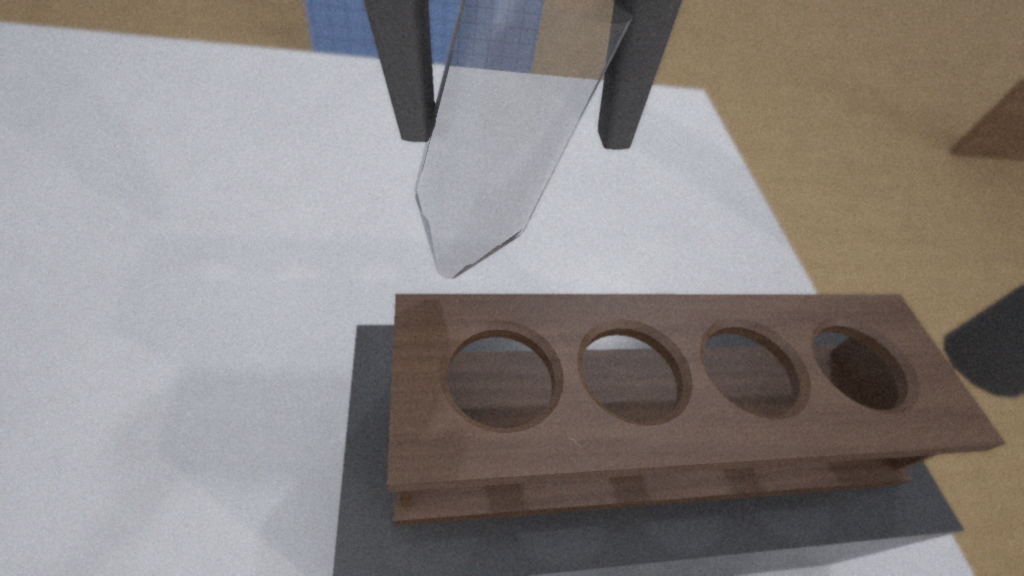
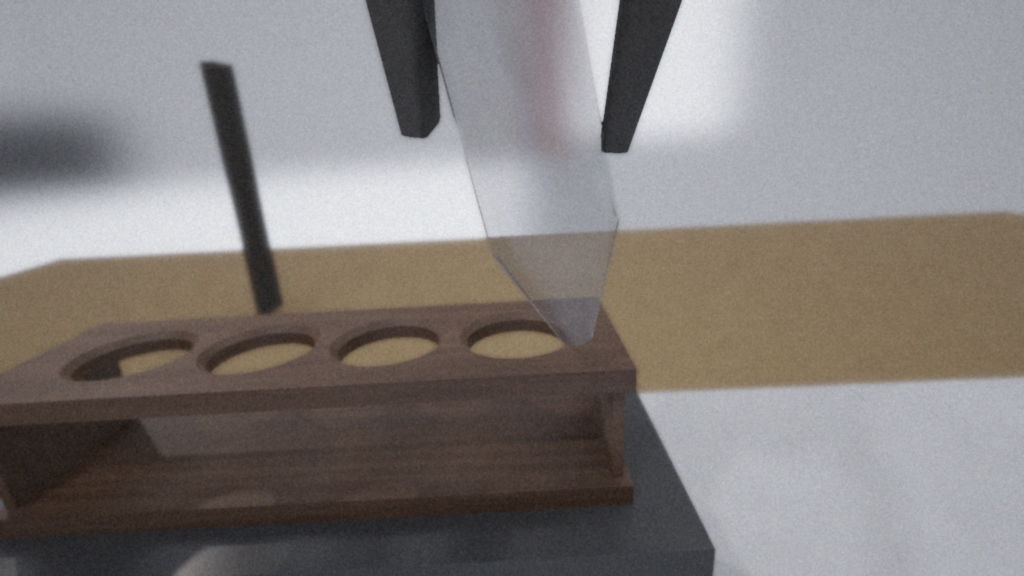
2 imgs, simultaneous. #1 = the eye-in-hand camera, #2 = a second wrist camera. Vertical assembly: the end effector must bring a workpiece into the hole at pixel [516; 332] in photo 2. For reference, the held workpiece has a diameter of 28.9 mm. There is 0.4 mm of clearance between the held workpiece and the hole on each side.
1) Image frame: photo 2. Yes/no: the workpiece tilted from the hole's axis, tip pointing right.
Yes
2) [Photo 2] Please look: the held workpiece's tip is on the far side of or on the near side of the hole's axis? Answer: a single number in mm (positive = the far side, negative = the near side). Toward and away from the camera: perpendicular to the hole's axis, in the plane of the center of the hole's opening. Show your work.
Photo 2: tip at (577, 338), hole at (516, 332)
Photo 1: tip at (448, 269), hole at (502, 372)
Let g be the gap along the axis, d the offset away from photo 2's camera, and s the offset to the right in photo 2
s ≈ 15.9 mm
In photo 2 it looks -2.1 mm out along the axis: 0.92 g + 0.4 d - 0.02 s = -2.1
In photo 1 it looks 23.5 mm out along the axis: 0.48 g - 0.84 d - 0.24 s = 23.5
Solving: g = 9.8 mm, d = -26.9 mm
Answer: -26.9
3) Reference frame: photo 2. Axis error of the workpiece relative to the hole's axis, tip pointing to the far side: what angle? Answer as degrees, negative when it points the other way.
2
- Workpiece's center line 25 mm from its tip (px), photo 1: (472, 204)
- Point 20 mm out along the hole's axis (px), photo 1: (513, 332)
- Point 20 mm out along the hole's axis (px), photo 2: (513, 267)
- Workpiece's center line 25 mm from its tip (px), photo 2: (554, 238)
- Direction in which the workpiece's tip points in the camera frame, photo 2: [0.24, 0.91, 0.33]
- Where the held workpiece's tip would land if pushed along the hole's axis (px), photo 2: (577, 374)
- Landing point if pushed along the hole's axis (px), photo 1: (446, 289)
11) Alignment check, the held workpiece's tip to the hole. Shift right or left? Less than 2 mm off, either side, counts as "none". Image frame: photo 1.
Right
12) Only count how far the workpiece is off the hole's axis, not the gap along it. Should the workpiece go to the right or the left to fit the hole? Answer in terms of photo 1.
It should go to the right.
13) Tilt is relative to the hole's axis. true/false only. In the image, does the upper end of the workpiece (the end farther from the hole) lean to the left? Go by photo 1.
false
